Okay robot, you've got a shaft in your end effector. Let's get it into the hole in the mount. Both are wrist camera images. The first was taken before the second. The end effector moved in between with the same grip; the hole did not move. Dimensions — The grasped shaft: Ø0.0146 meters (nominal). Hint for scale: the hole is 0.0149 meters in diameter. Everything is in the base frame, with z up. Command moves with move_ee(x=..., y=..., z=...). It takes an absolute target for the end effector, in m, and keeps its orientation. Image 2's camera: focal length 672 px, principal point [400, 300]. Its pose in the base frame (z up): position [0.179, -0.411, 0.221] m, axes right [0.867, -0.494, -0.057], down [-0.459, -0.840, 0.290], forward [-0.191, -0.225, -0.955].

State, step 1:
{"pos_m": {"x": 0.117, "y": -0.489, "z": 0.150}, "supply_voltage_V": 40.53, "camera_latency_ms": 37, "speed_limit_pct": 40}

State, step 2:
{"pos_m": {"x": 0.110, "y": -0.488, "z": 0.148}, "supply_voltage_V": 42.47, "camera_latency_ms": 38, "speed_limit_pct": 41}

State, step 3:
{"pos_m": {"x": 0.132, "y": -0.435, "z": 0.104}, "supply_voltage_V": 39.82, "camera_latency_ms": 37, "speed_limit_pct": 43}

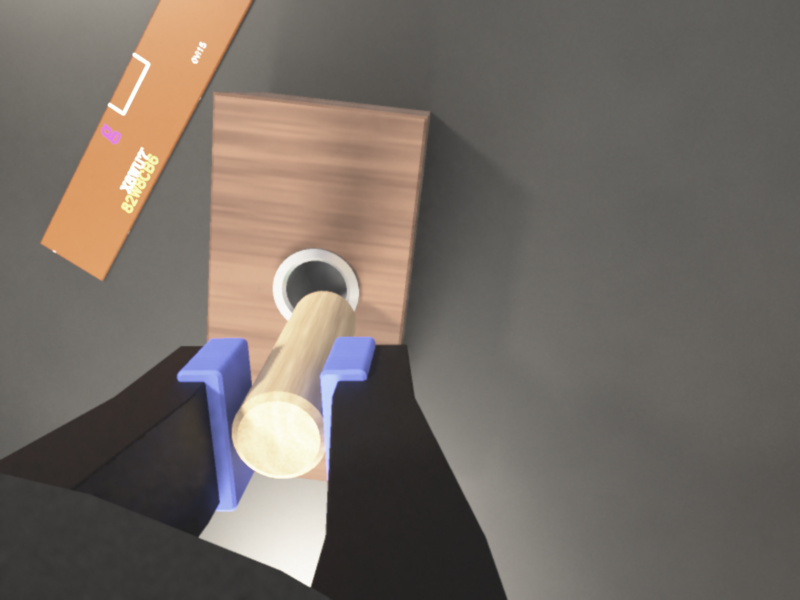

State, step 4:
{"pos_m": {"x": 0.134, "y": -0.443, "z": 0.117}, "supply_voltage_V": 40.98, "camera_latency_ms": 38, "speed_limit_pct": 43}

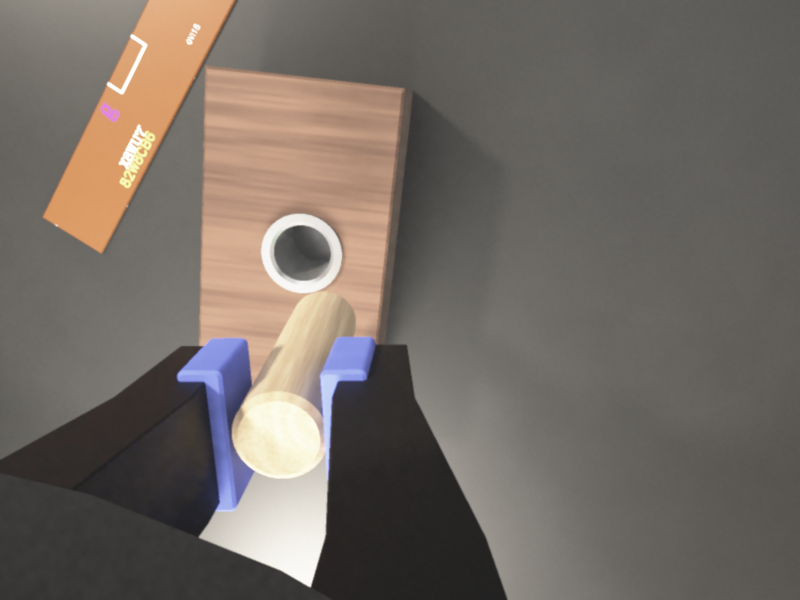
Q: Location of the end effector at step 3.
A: {"x": 0.132, "y": -0.435, "z": 0.104}

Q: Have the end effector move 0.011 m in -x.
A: move_ee(x=0.123, y=-0.443, z=0.117)
